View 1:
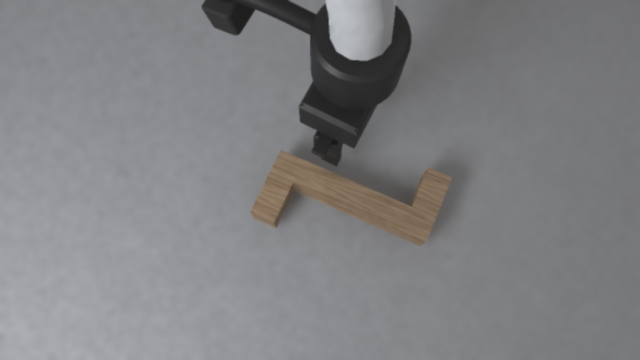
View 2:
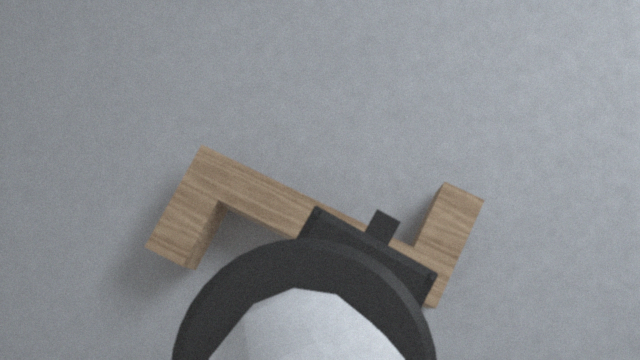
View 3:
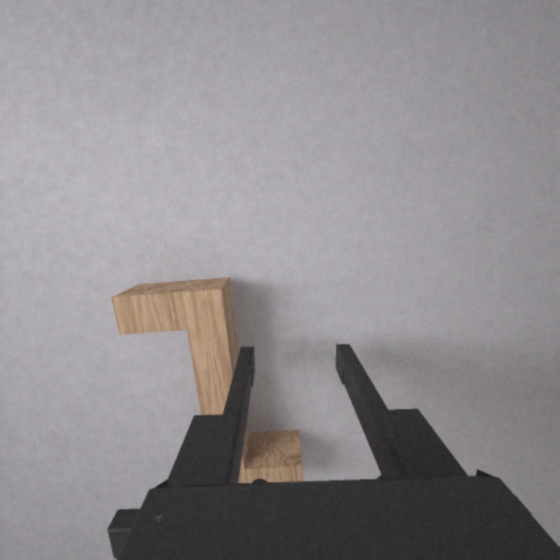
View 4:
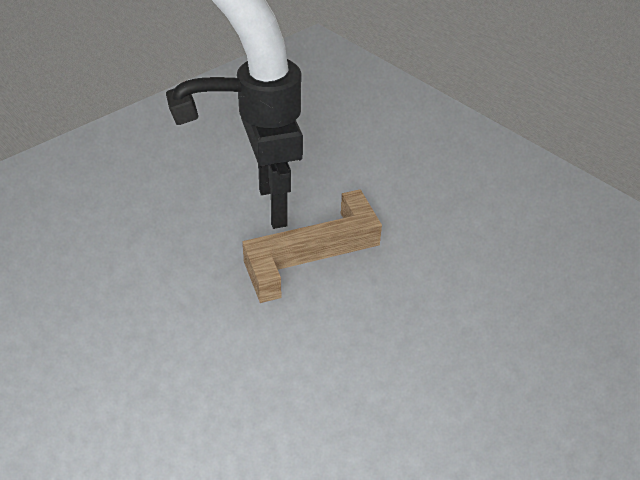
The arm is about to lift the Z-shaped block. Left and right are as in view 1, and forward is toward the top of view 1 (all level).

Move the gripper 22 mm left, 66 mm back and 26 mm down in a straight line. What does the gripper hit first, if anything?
The Z-shaped block
